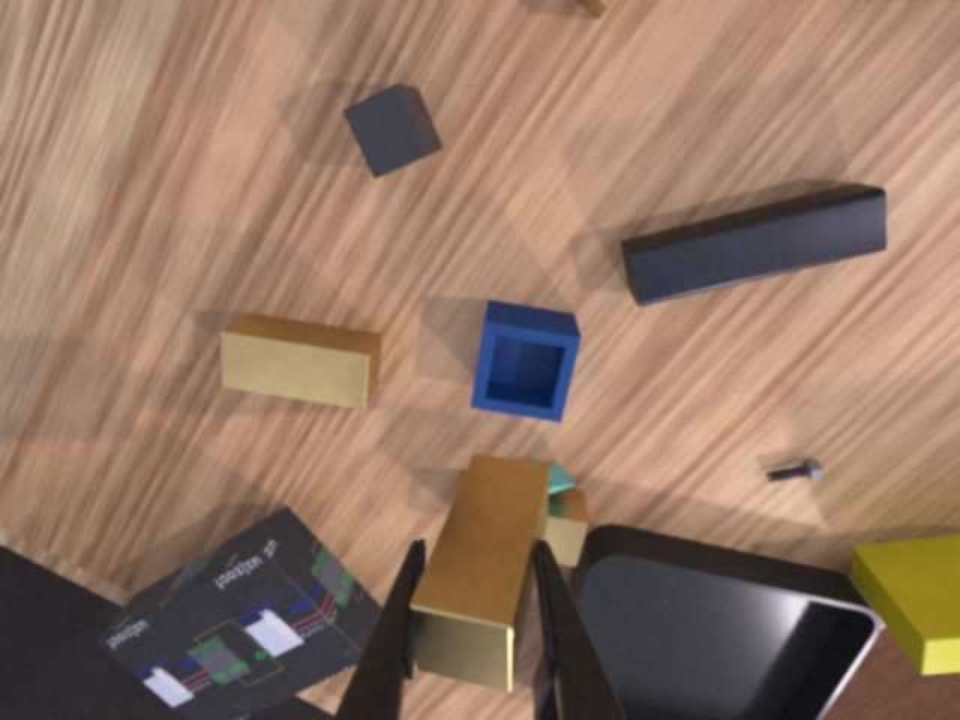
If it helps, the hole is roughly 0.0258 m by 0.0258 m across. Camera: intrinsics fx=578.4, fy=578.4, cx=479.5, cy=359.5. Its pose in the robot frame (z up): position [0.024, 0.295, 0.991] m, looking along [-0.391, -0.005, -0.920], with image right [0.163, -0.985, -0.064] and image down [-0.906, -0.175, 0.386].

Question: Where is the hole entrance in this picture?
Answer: [523, 373]
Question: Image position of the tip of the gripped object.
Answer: [511, 487]
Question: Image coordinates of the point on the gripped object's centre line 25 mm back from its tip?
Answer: [493, 544]
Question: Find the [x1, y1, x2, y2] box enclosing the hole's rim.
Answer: [484, 336, 564, 409]
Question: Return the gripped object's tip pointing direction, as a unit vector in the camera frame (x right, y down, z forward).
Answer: [0.25, -0.47, 0.85]
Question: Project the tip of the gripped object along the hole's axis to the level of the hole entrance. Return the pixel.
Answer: [513, 421]
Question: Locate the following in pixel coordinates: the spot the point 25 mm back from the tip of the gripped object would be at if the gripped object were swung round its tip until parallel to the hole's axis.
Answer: [510, 539]
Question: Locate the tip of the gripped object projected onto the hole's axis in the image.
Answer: [524, 432]
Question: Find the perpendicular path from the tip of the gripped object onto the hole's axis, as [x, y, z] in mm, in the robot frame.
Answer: [20.9, -0.2, 0.0]
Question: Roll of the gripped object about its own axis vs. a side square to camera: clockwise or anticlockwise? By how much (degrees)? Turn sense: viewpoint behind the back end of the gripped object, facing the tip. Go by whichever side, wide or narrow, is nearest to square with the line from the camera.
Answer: 13° anticlockwise
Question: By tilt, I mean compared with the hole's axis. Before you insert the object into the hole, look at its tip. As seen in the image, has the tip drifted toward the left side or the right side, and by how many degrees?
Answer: The right side, 11 degrees
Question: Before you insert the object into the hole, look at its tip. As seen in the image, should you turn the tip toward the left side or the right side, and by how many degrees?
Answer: The left side, 11 degrees
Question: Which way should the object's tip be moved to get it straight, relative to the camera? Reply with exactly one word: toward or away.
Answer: away
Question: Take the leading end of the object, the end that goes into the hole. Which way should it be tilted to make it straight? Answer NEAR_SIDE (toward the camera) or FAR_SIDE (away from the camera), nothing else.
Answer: FAR_SIDE
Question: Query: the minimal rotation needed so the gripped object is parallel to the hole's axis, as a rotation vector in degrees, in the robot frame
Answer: [10, 8, 0]
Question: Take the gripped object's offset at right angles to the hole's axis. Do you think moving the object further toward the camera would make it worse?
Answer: No
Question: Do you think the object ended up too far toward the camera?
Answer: No
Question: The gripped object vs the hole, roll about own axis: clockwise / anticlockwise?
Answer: Anticlockwise
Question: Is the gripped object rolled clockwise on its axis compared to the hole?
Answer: No
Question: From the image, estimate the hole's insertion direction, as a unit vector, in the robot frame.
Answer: [0.00, 0.00, -1.00]
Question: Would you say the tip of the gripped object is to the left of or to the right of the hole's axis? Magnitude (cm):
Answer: 0.40 cm left
